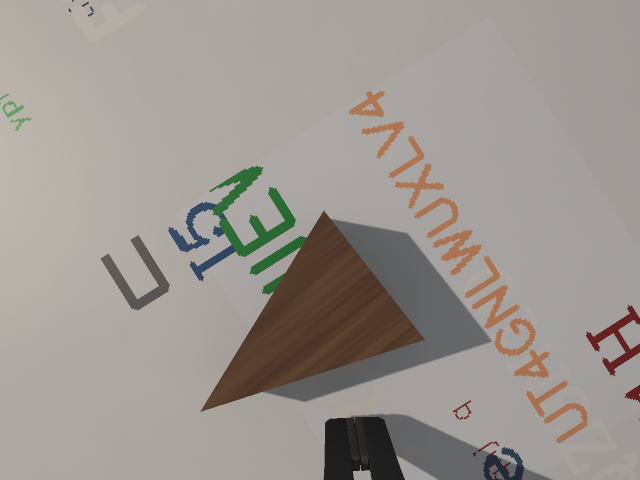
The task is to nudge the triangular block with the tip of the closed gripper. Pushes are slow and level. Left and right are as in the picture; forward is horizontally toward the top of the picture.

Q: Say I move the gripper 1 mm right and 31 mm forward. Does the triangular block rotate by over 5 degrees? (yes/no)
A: yes

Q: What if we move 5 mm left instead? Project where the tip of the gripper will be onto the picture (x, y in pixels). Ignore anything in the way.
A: (334, 422)
